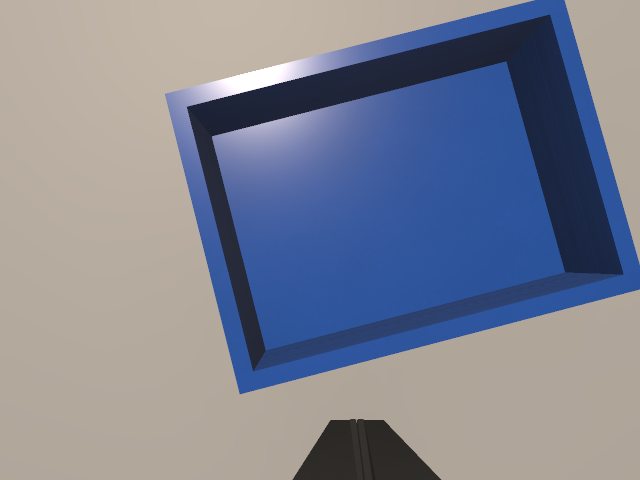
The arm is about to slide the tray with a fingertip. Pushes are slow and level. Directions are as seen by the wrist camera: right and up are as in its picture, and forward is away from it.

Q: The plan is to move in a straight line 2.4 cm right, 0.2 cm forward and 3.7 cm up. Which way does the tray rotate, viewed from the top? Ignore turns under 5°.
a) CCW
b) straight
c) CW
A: a
